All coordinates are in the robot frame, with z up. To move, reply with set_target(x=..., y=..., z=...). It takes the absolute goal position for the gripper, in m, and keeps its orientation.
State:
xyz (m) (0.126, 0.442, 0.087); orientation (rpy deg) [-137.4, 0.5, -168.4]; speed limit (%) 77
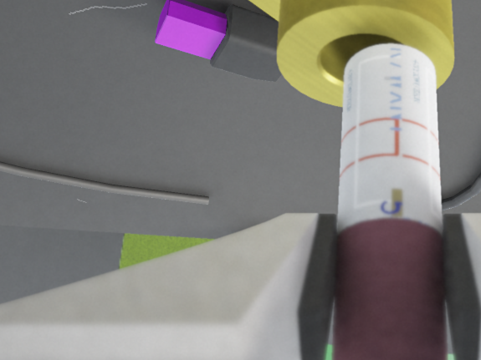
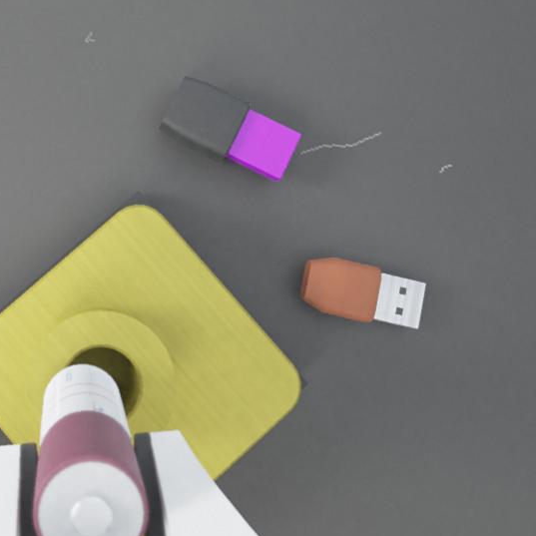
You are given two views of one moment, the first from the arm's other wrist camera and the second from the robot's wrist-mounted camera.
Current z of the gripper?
0.087
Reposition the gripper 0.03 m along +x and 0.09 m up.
set_target(x=0.156, y=0.442, z=0.177)
